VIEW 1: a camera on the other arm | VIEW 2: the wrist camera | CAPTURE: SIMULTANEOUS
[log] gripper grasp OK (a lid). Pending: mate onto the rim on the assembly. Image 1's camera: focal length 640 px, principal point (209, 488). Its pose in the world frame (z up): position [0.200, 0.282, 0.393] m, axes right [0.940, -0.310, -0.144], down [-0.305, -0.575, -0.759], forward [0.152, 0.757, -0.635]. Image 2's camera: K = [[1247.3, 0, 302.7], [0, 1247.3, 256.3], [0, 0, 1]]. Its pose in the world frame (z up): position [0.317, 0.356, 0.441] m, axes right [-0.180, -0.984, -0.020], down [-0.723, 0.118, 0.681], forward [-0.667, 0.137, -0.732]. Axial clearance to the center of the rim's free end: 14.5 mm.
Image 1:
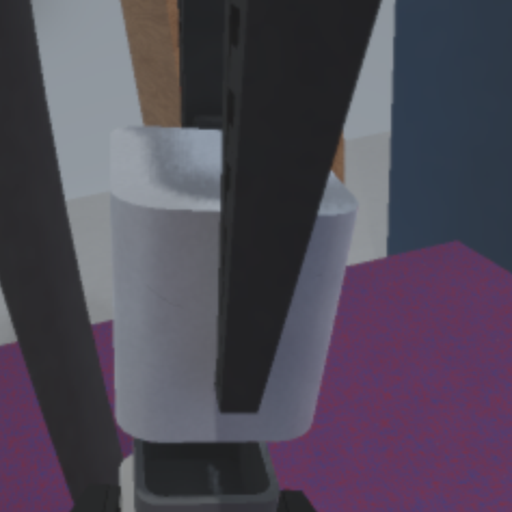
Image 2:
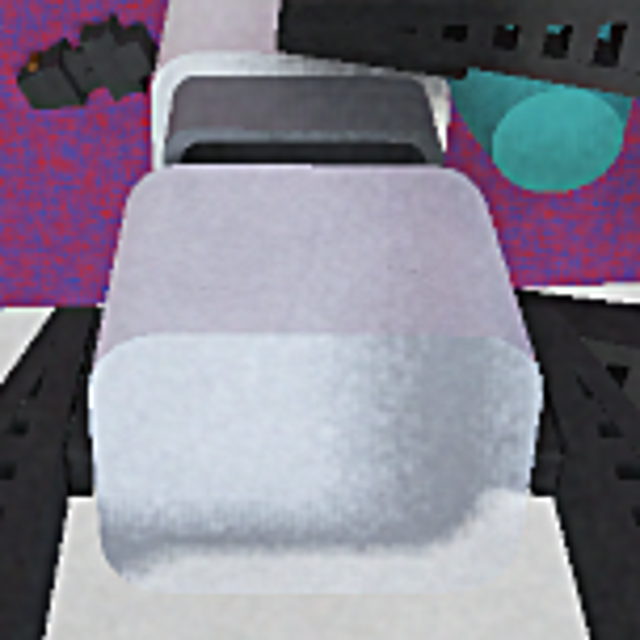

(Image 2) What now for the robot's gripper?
It's lined up and straight, so slide it straight on.
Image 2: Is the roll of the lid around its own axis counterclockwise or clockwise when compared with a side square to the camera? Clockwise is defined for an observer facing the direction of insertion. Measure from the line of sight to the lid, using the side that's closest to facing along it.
clockwise
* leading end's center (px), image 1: (205, 372)
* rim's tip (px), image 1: (200, 441)
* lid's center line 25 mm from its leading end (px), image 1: (217, 219)
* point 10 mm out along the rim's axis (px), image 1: (204, 395)
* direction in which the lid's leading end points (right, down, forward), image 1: [-0.07, 0.76, 0.65]
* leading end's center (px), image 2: (305, 283)
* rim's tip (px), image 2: (302, 220)
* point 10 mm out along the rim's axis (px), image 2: (304, 262)
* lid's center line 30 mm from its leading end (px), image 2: (313, 456)
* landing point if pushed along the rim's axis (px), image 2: (302, 221)
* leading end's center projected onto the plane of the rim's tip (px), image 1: (200, 441)
